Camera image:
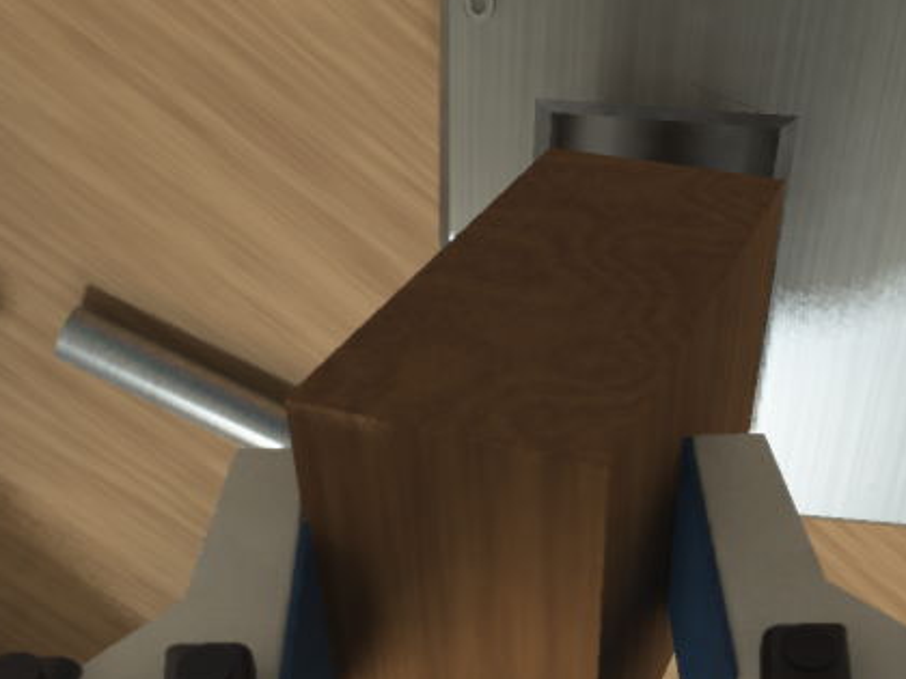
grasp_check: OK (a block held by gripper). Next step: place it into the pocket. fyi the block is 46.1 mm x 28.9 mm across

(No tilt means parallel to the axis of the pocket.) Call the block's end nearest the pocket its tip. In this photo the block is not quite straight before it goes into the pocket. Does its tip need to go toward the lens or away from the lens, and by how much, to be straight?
Away from the lens, 7°

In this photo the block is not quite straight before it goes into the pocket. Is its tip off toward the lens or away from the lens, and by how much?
Toward the lens, 7°

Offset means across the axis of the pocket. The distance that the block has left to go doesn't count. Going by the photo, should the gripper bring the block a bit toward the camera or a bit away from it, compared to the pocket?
A bit toward the camera, 0.7 mm.

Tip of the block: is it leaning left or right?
Right.

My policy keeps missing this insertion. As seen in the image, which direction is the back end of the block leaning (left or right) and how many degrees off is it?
Left, 15 degrees

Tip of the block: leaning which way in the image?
Right

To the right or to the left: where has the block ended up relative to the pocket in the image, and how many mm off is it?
To the right, 1.0 mm

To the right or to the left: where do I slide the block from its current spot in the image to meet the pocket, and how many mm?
To the left, 1.0 mm
